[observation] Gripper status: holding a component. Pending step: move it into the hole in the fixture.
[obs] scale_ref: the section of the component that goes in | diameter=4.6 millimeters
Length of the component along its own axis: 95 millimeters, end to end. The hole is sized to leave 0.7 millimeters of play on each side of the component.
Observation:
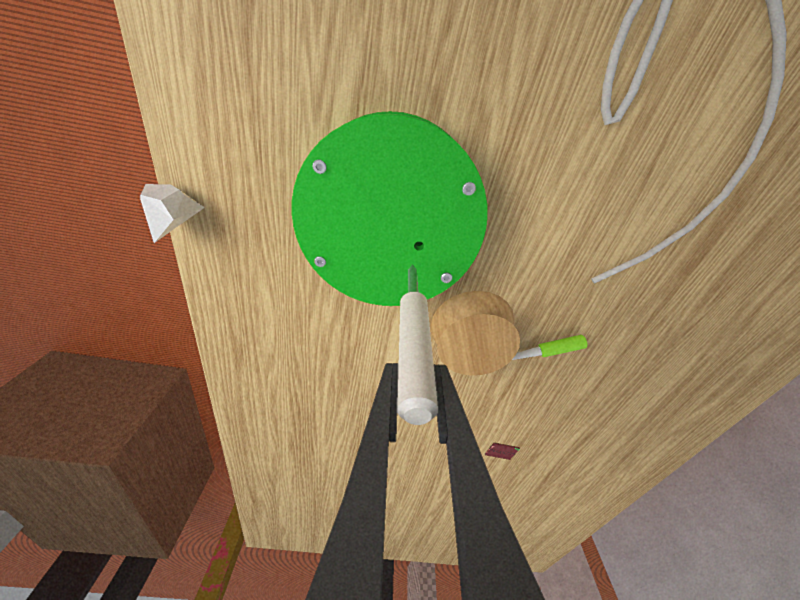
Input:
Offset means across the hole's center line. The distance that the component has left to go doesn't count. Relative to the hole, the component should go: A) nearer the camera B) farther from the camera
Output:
A
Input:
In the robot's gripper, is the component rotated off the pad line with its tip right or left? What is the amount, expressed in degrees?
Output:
0 degrees
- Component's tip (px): (412, 264)
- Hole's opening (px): (418, 245)
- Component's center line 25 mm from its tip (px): (413, 289)
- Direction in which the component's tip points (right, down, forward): [0.02, -0.56, 0.83]
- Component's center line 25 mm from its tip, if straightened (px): (413, 289)
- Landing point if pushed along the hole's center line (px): (411, 249)
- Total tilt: 0 degrees
